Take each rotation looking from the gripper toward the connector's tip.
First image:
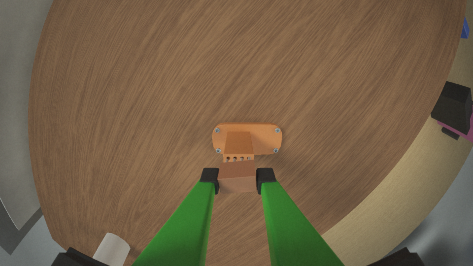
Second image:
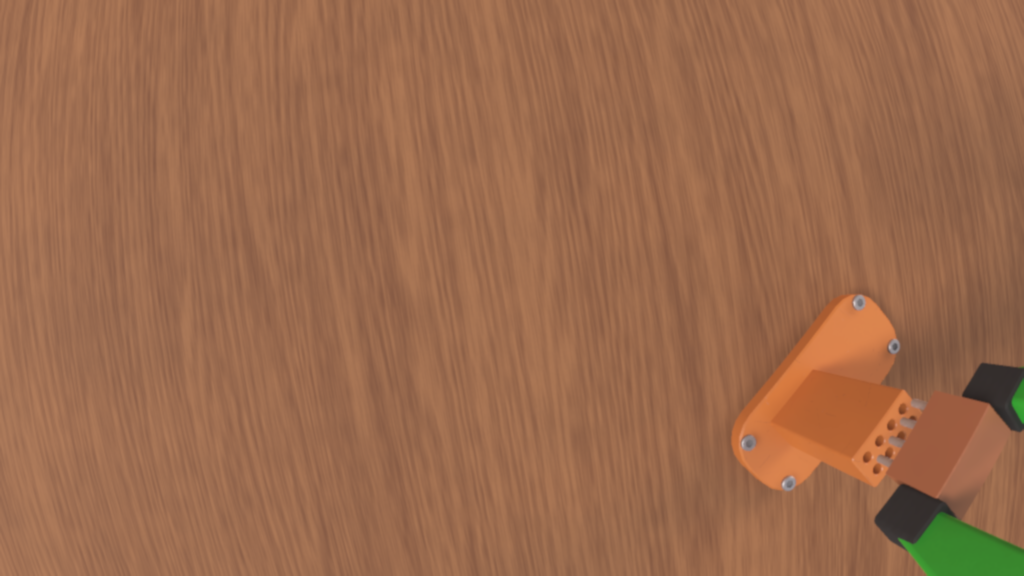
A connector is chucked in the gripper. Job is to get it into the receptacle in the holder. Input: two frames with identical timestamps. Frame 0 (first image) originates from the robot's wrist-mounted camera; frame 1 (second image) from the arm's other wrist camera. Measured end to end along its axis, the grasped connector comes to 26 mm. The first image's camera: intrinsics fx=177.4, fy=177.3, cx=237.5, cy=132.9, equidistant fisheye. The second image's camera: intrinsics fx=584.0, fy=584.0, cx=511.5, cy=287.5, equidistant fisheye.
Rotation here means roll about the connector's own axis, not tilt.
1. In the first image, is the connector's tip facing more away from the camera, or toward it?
Away
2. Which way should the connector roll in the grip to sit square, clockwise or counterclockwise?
Clockwise
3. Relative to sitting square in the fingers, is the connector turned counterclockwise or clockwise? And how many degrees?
7° counterclockwise
